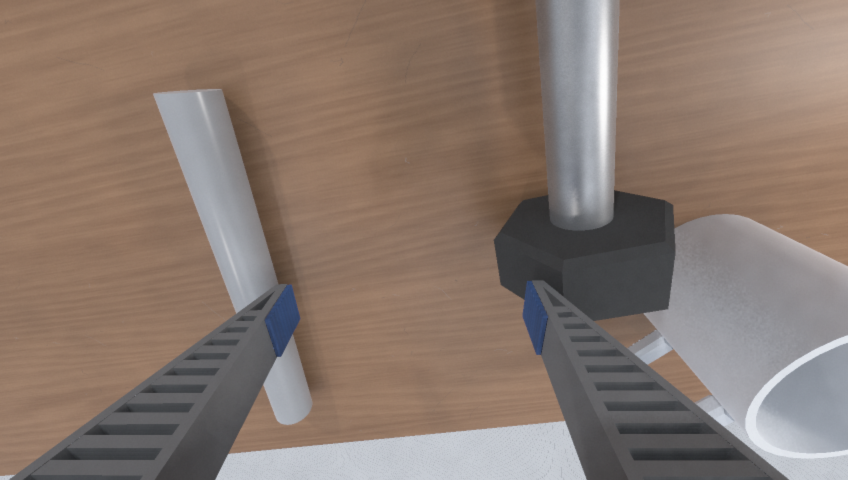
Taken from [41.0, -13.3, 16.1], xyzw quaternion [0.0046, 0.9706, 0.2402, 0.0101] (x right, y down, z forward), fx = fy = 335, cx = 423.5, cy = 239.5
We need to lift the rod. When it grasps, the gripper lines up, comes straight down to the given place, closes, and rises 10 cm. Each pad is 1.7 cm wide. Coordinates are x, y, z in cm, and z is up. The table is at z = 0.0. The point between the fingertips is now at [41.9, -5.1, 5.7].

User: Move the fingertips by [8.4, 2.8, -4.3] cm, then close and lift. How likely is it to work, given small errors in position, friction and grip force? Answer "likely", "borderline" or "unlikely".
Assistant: borderline
